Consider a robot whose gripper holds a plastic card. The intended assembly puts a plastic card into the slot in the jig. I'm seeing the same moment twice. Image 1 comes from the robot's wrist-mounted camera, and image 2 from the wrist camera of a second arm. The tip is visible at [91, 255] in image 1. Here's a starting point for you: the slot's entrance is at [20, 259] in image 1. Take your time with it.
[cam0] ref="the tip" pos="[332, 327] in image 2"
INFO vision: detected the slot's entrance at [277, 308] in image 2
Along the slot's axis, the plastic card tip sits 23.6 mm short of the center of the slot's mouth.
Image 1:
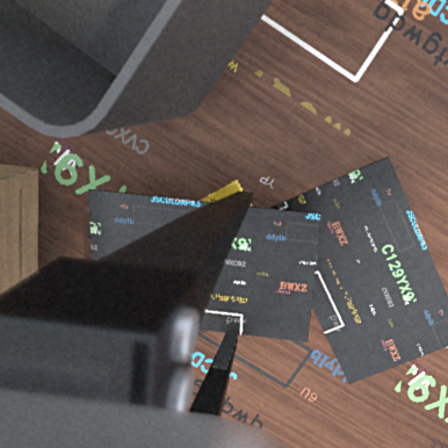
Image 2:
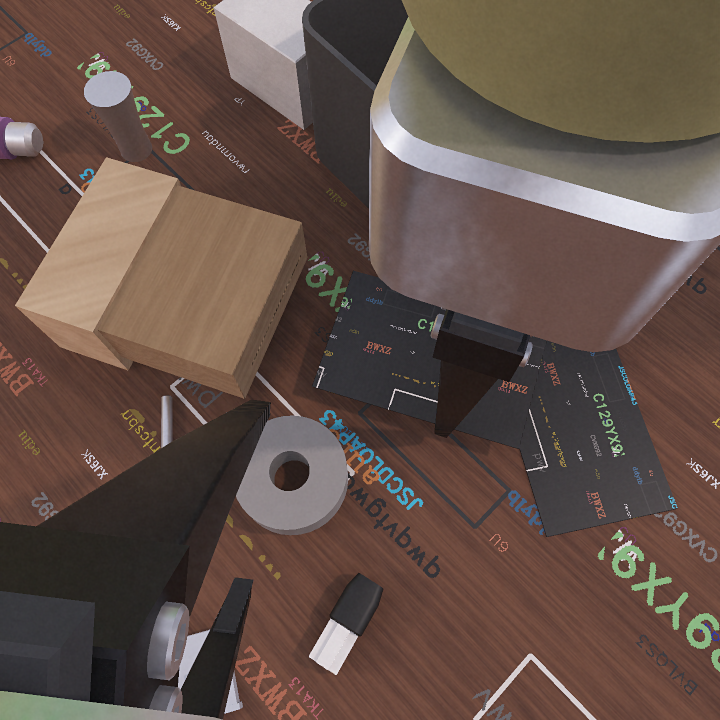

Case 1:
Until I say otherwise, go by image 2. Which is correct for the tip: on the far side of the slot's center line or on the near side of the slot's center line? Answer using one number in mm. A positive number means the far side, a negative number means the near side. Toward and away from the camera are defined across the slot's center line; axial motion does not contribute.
6
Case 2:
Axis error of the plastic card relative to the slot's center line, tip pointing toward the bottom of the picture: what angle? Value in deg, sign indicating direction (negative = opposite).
2
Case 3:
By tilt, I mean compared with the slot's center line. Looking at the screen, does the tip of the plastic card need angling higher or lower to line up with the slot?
Higher
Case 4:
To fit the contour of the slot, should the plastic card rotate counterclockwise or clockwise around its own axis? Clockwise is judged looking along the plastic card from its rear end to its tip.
clockwise
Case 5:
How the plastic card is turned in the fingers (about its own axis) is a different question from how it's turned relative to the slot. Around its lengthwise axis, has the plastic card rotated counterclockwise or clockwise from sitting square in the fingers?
counterclockwise
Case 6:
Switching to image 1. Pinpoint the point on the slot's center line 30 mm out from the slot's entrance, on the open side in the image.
[100, 269]
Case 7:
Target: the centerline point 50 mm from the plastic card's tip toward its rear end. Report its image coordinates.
[220, 270]
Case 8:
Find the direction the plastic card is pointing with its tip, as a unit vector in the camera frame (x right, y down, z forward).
[-0.99, -0.10, 0.03]
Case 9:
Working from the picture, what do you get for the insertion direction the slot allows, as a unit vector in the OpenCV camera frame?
[-0.99, -0.12, 0.00]
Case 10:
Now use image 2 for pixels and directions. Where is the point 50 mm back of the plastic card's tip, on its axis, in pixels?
[448, 360]
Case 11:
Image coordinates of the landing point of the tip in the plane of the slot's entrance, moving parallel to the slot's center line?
[280, 310]
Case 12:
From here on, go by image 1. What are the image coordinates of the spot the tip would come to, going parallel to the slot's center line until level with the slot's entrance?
[31, 248]
